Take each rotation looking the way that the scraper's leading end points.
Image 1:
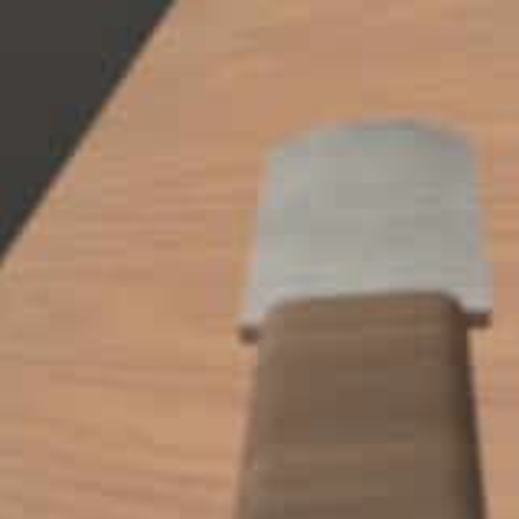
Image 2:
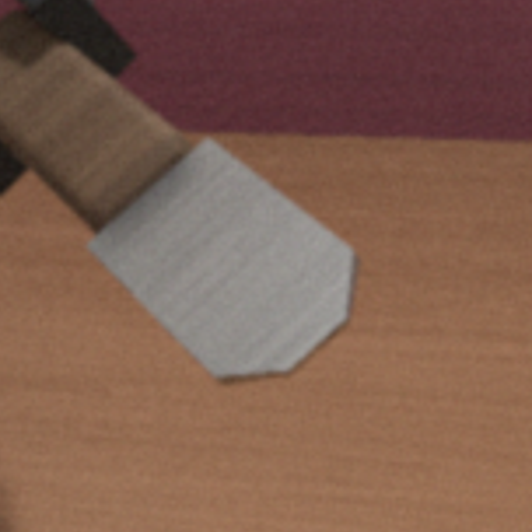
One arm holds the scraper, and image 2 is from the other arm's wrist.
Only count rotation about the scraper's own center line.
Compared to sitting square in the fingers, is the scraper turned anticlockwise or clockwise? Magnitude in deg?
Anticlockwise, 6°
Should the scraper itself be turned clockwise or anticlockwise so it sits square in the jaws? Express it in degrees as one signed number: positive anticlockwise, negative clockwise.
-6
